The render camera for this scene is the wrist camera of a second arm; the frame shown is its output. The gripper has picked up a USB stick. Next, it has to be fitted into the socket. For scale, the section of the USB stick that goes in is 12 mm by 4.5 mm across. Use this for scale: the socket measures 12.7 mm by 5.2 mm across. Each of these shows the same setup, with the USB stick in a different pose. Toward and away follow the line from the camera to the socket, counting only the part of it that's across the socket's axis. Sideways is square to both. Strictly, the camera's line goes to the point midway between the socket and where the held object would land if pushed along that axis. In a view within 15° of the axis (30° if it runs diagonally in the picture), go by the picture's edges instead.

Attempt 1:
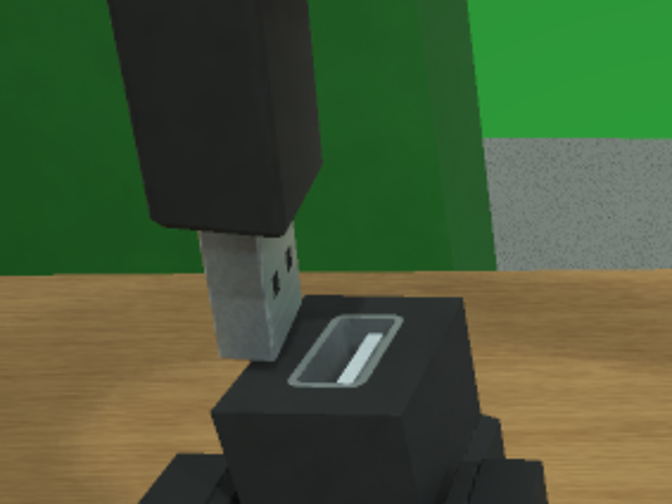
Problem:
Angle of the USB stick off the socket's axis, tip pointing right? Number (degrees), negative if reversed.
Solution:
-7
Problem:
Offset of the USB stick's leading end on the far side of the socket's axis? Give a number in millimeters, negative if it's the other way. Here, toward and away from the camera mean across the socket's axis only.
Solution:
4.1

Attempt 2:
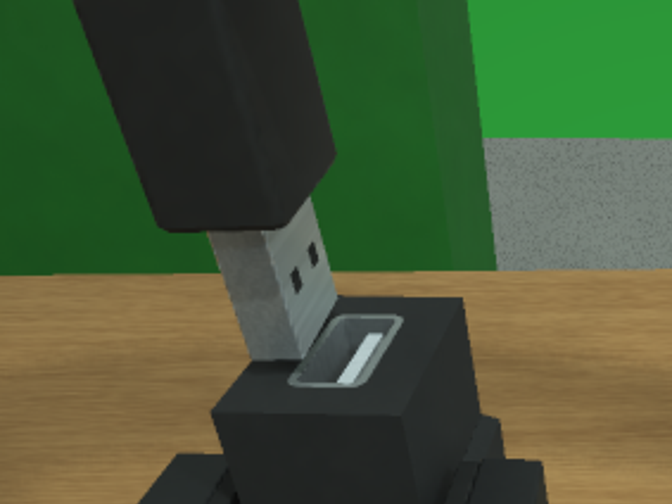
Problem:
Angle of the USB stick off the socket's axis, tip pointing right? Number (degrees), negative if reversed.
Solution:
2
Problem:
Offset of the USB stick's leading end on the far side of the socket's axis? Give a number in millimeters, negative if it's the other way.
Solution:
2.4

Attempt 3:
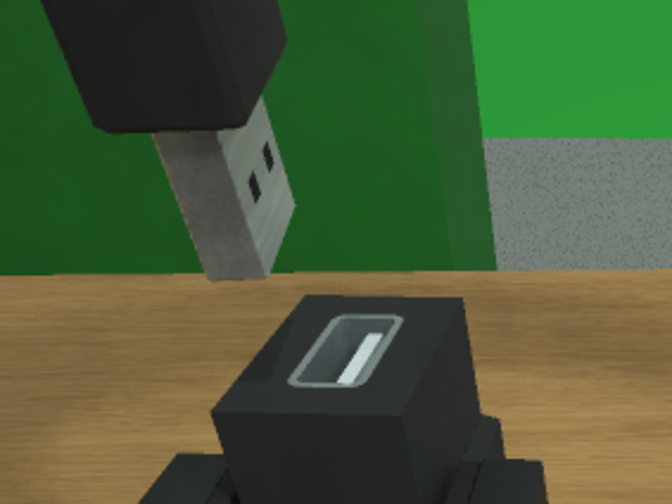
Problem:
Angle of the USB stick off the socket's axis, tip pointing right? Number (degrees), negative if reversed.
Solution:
3
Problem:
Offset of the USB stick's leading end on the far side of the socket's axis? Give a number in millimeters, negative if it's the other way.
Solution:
-2.3

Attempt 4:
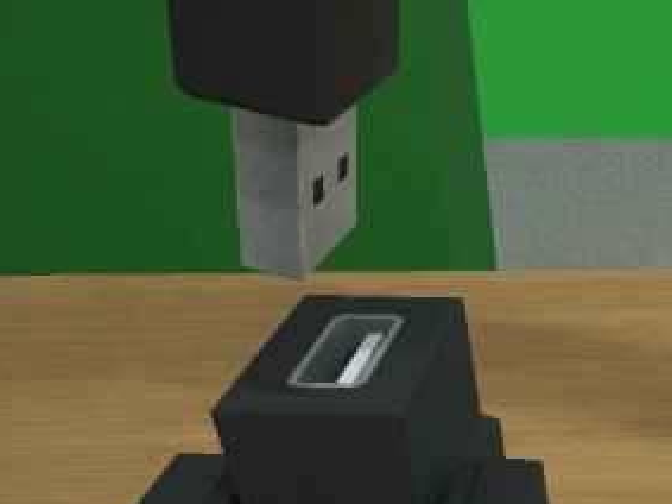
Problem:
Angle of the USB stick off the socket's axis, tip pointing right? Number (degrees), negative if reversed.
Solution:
-11
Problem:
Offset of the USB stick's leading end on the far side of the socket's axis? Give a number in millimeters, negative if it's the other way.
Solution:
-6.3

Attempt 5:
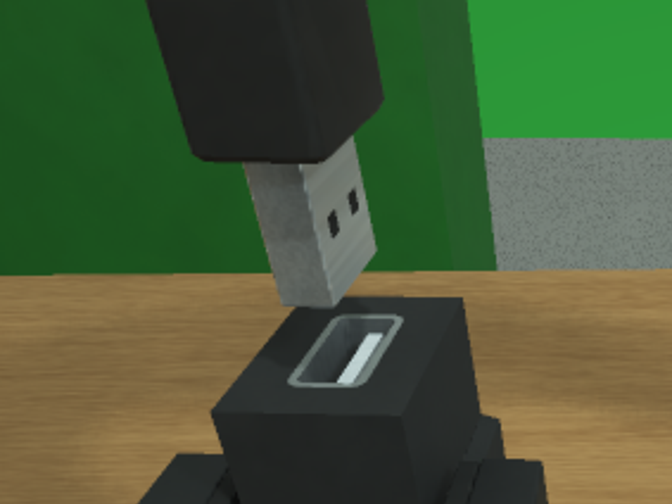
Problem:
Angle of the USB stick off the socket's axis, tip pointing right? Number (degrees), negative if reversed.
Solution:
0
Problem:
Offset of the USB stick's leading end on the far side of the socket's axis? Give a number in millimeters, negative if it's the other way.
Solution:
0.0

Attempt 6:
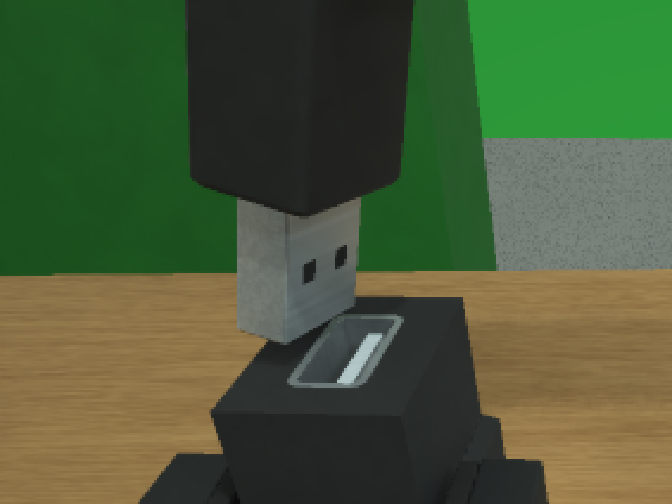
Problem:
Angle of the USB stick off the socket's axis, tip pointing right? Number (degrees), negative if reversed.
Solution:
-15
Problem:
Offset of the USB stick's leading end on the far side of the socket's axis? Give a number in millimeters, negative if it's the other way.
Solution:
3.6

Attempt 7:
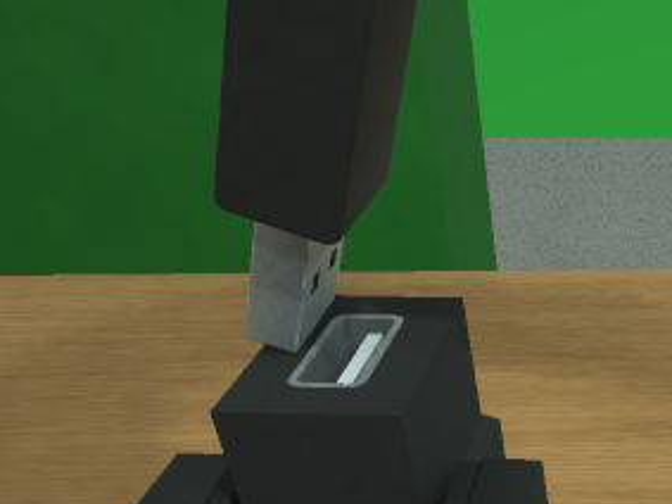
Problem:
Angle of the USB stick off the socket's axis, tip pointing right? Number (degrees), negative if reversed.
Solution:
-18
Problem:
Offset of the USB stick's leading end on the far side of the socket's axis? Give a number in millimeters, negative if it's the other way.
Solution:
6.6

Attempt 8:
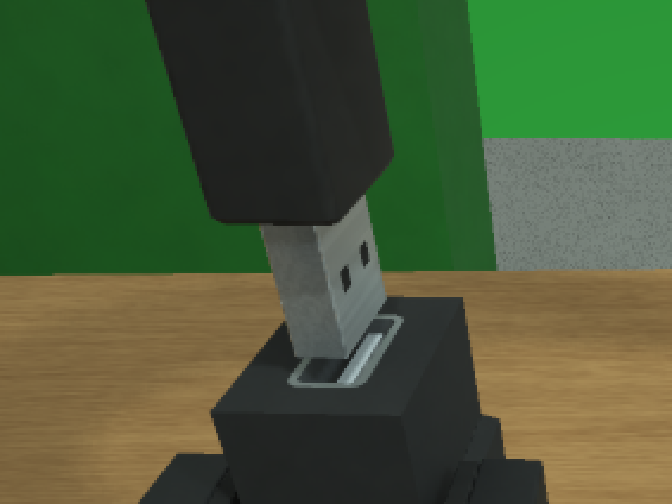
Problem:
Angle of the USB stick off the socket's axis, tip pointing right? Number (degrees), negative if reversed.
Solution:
0
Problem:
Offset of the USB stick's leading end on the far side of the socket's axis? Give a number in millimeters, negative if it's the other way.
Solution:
0.0
